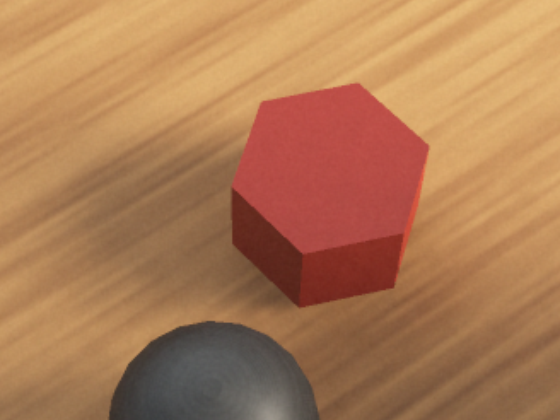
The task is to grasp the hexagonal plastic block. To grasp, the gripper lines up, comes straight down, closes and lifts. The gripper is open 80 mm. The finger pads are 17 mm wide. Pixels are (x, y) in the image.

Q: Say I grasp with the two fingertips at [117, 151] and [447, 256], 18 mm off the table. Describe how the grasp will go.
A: It's held firmly, and lifts cleanly.
